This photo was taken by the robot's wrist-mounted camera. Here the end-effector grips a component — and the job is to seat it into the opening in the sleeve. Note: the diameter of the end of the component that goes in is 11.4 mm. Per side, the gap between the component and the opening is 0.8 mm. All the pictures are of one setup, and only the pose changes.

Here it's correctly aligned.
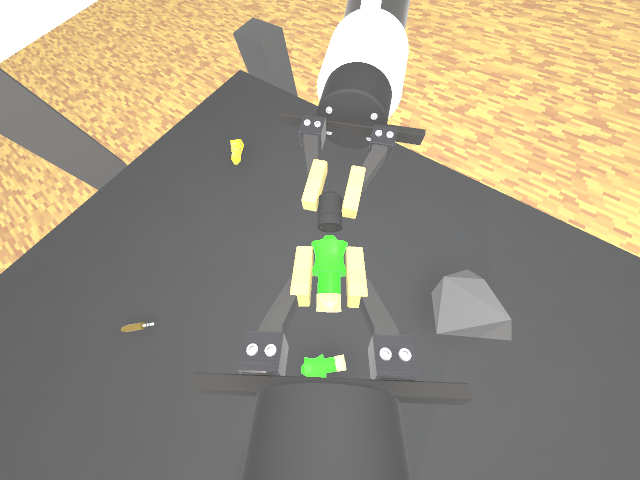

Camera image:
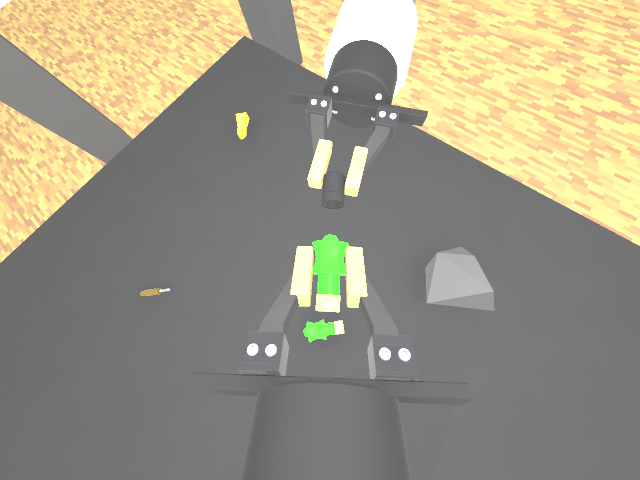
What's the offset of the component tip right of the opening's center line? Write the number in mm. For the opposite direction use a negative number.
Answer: -0.6

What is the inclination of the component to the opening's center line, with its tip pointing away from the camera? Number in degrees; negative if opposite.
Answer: 0
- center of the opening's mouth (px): [332, 204]

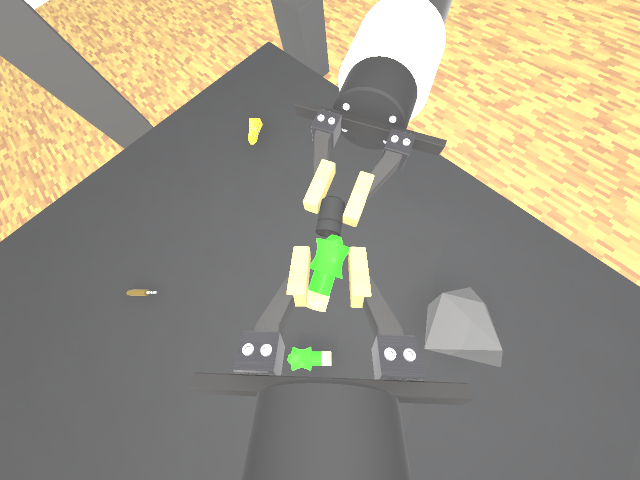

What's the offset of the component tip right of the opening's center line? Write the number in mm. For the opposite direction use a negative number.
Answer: 5.7

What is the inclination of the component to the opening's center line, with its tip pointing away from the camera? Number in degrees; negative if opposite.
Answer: -8
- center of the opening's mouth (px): [327, 233]

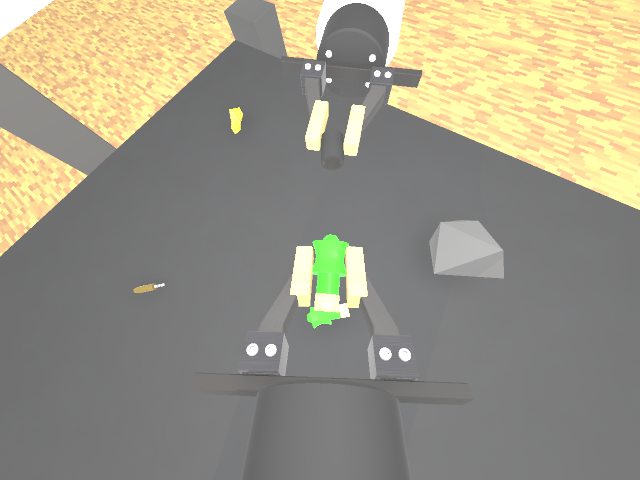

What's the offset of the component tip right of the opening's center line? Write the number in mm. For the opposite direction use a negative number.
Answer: -1.7

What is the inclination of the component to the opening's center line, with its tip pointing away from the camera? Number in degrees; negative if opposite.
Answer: -1
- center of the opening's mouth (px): [332, 163]

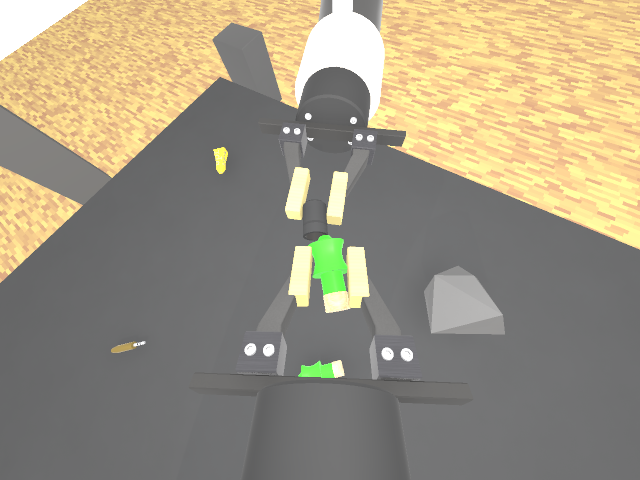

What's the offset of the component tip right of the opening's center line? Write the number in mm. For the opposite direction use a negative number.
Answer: 5.8

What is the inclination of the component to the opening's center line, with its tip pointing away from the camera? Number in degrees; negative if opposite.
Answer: 0
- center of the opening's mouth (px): [315, 236]

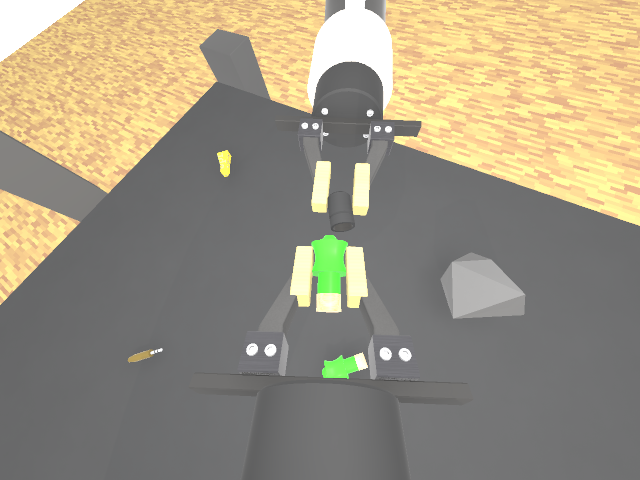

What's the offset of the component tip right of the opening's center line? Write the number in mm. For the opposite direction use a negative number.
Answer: -9.6
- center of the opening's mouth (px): [342, 227]

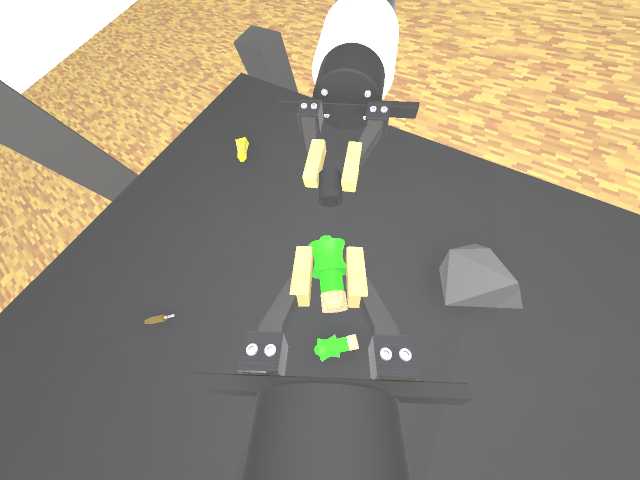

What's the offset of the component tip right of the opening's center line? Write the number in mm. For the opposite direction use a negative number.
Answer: -4.1

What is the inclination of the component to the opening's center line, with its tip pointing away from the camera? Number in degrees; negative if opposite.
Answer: 5
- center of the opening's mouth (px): [330, 201]

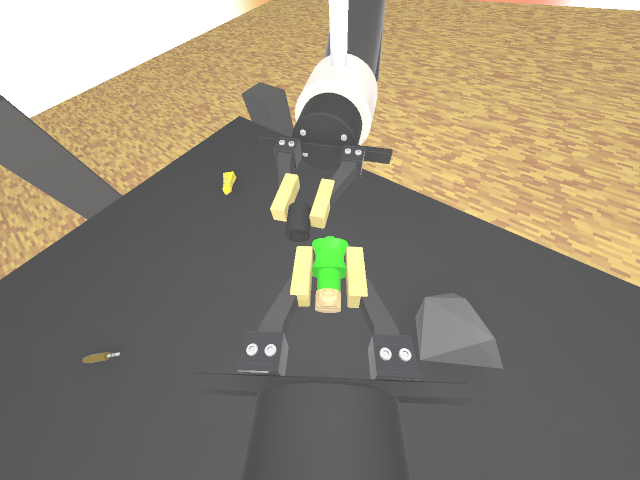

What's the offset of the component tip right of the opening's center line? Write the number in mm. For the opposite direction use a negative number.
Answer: 22.0

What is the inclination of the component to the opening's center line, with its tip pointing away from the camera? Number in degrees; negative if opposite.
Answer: 1
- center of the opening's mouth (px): [297, 235]
